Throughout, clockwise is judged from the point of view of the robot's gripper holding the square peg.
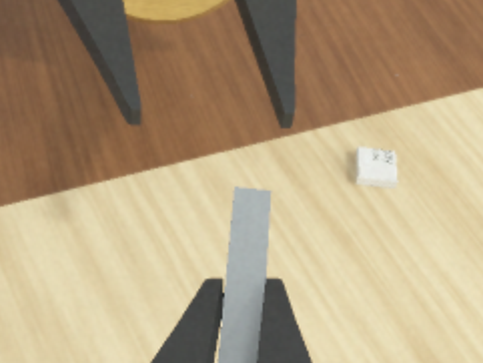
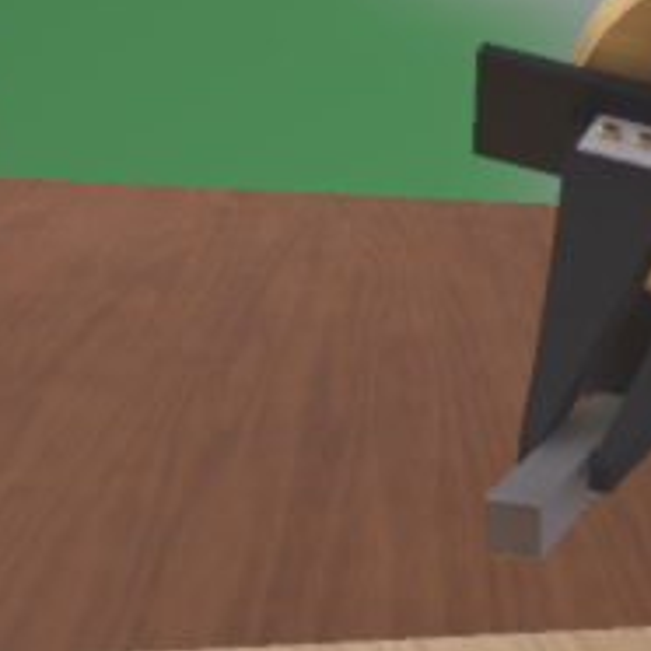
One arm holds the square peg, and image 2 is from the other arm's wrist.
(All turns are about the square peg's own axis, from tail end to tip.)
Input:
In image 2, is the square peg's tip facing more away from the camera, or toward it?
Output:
Toward
